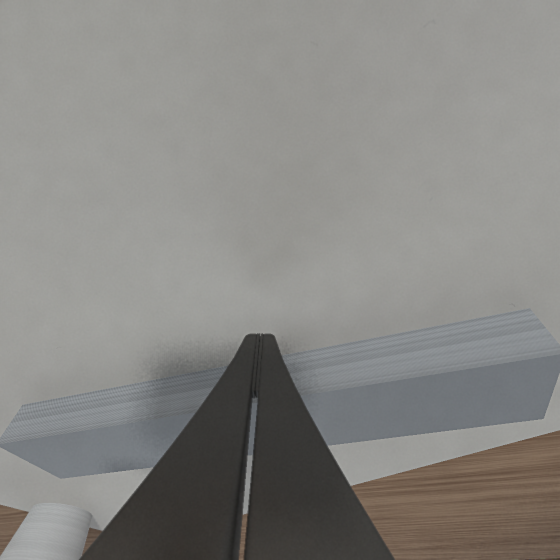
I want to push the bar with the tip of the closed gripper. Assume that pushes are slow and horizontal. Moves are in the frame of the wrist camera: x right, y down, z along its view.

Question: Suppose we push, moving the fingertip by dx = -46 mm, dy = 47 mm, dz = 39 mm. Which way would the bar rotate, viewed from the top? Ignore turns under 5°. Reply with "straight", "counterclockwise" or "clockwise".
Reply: counterclockwise

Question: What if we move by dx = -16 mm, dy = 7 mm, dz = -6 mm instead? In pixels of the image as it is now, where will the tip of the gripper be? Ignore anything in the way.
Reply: (208, 361)
